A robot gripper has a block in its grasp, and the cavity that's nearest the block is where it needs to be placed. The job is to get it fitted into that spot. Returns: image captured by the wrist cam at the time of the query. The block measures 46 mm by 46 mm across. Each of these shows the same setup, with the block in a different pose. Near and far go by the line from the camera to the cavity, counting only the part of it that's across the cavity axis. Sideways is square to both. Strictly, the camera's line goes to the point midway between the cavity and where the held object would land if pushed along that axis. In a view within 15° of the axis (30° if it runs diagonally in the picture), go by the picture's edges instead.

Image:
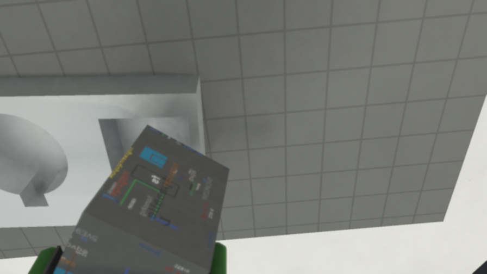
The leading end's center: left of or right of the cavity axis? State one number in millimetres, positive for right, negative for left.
14.3
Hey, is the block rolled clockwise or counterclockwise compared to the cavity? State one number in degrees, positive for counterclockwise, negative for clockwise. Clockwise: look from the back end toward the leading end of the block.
-31
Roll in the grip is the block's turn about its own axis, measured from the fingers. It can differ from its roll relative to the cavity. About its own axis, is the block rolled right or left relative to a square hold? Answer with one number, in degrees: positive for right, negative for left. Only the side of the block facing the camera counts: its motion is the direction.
31

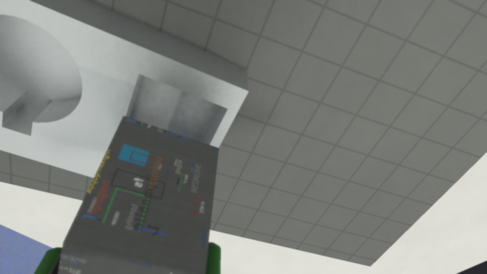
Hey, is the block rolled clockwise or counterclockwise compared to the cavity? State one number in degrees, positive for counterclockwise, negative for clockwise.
1
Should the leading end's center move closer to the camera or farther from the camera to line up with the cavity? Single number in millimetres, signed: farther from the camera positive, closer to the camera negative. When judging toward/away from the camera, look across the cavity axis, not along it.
-7.7
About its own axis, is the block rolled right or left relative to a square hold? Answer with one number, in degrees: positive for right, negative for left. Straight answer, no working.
24

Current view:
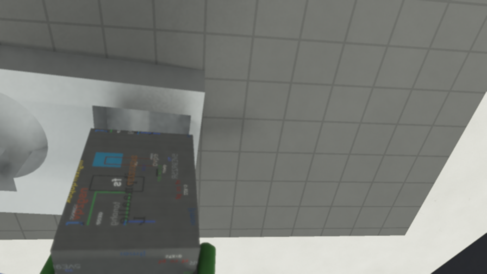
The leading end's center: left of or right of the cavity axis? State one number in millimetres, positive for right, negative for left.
2.3
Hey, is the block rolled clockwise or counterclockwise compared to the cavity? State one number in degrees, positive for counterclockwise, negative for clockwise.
-1
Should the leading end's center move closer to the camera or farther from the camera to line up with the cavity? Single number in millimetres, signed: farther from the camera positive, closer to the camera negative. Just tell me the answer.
-1.3
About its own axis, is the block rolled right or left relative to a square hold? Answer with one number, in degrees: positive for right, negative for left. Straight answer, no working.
12

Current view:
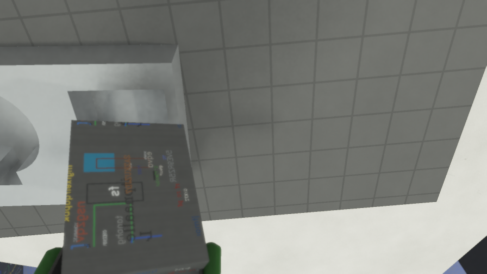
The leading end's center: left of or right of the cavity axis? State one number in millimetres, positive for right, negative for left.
4.8
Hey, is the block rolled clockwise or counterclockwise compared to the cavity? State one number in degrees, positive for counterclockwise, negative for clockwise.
-18
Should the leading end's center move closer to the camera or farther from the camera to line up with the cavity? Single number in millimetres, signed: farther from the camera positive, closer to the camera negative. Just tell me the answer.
5.1
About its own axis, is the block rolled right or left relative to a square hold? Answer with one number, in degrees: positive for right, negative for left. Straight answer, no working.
20

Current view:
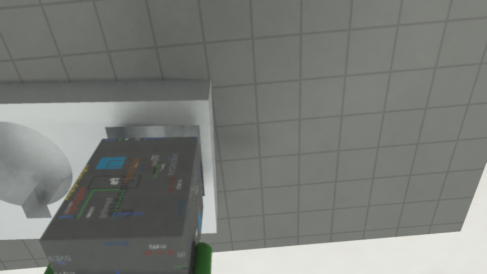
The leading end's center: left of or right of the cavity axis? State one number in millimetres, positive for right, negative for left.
0.7
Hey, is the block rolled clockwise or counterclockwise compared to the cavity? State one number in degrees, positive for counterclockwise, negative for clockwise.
0
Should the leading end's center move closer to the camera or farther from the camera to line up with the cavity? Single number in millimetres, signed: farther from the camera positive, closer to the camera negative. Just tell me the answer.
0.3
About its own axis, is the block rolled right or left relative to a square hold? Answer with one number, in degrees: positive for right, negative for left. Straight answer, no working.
0

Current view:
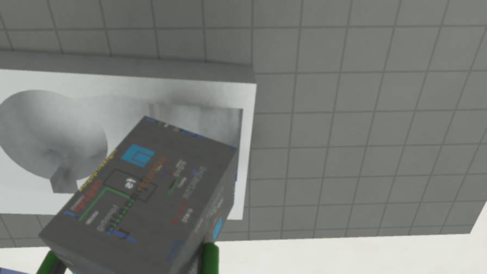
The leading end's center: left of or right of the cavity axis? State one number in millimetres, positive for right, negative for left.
-0.4
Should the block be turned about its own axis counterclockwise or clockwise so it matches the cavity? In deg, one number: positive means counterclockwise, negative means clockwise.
2
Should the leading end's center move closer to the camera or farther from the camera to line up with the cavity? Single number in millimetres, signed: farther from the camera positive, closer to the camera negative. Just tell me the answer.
2.7
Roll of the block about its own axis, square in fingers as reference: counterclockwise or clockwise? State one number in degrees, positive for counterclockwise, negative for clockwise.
-3

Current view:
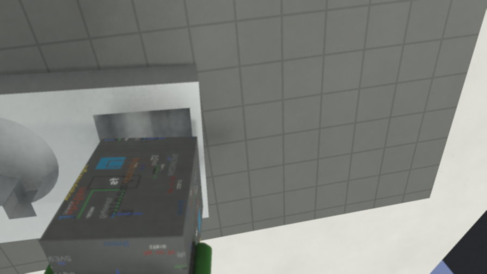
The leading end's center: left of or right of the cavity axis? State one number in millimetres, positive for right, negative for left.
4.9
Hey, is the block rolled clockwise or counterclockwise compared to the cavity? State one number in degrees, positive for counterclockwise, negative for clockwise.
0
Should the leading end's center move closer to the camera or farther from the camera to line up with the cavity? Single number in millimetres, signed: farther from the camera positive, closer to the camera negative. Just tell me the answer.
-5.7
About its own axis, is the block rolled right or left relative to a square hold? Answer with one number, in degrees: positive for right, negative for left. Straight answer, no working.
0
